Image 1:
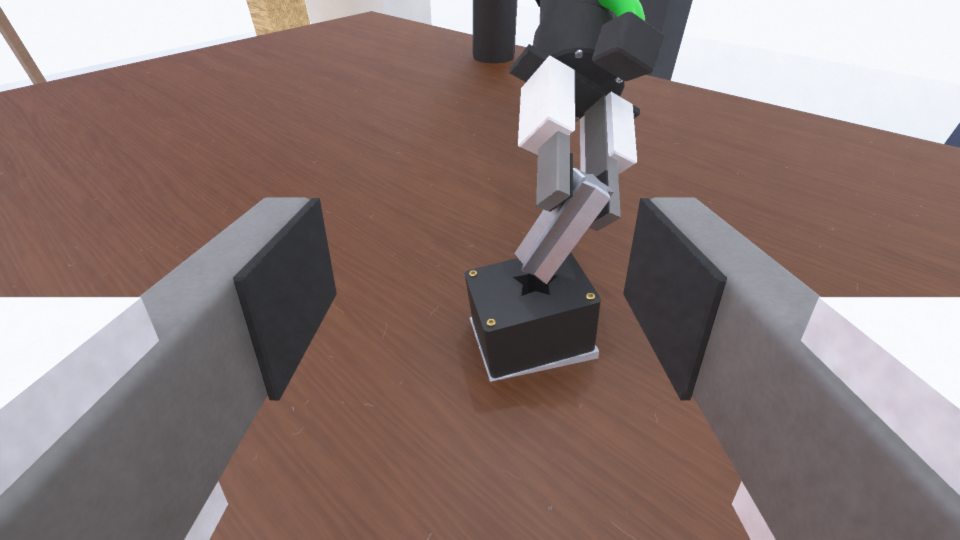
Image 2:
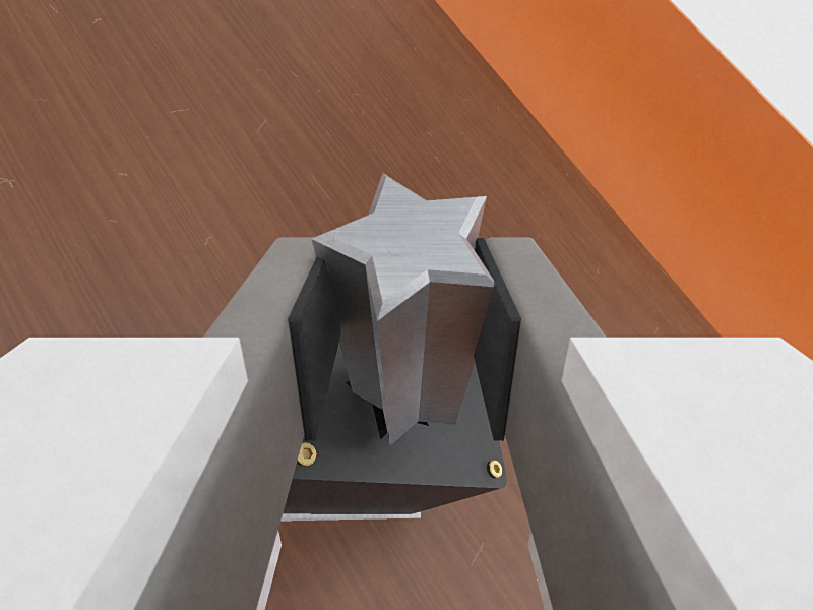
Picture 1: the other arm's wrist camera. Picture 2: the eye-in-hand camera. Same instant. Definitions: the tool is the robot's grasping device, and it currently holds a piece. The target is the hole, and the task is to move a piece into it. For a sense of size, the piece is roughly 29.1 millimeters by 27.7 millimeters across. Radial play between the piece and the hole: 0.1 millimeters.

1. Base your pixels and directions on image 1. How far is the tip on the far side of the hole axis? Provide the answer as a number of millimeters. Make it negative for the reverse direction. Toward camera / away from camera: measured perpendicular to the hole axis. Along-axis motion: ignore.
3.6
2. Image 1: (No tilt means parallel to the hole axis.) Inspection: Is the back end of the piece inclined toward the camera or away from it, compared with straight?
The back end is inclined 13° away from the camera.
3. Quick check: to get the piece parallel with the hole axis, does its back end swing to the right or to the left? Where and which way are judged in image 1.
Left
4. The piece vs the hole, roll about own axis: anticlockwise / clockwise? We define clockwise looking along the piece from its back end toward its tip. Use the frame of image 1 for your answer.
Clockwise
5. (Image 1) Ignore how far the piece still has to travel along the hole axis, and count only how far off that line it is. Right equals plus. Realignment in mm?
1.3 mm
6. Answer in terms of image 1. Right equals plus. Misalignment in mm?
-1.3 mm
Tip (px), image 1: [532, 268]
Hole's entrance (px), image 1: [535, 281]
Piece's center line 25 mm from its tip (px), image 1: [554, 238]
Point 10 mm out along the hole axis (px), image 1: [535, 270]
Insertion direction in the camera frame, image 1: [0.10, 0.73, 0.68]
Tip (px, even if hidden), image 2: [408, 394]
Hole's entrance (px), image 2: [391, 391]
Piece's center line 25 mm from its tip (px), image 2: [409, 354]
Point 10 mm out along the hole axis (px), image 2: [411, 378]
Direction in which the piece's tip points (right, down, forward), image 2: [0.00, 0.52, 0.85]
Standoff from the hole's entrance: 7.8 mm
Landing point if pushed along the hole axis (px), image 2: [392, 403]
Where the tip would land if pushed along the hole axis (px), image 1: [533, 277]
